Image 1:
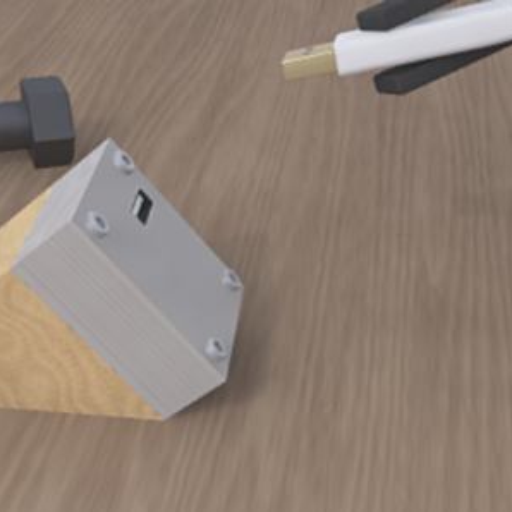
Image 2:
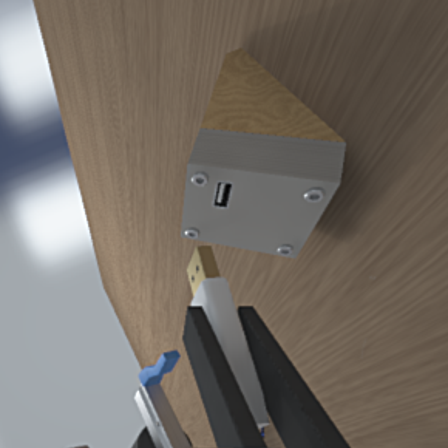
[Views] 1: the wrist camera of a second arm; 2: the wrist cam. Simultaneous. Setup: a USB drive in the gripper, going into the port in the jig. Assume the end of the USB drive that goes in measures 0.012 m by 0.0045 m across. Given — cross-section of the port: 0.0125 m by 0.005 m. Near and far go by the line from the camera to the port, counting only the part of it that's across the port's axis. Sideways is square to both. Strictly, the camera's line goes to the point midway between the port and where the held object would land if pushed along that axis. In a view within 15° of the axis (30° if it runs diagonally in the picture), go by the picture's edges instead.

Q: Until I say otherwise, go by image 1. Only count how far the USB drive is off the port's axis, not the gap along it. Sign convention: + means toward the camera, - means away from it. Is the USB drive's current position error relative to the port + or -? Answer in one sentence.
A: The error is -.
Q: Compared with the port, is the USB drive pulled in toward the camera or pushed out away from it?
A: Pushed out
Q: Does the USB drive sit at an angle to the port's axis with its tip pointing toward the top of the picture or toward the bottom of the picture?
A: up
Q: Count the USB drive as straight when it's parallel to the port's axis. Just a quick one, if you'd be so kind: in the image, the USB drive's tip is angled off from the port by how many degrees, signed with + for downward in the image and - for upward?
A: -25°
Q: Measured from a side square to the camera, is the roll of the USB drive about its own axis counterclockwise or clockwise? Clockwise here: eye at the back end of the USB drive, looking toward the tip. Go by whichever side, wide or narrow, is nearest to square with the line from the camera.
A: counterclockwise
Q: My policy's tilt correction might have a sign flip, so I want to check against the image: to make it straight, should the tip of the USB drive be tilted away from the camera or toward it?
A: The tip should be tilted away from the camera.
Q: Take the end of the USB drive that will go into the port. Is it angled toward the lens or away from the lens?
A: Toward the lens
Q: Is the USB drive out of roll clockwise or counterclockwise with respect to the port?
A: clockwise
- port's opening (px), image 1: [142, 206]
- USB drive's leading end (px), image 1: [285, 66]
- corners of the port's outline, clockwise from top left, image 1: [139, 187], [153, 202], [145, 226], [130, 210]
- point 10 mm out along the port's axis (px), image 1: [173, 182]
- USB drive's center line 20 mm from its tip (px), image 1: [373, 47]
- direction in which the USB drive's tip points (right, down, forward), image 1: [-0.96, 0.13, 0.24]
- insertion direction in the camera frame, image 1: [-0.75, 0.45, 0.48]
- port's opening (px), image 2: [222, 195]
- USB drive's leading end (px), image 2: [198, 257]
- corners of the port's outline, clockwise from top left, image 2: [218, 181], [232, 183], [226, 207], [213, 205]
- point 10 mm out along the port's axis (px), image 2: [216, 215]
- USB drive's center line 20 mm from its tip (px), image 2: [214, 315]
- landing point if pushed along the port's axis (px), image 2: [227, 159]
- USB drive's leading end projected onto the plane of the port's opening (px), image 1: [151, 173]
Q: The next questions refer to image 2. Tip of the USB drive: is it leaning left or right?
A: Left.
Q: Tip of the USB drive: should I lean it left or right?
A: Right.
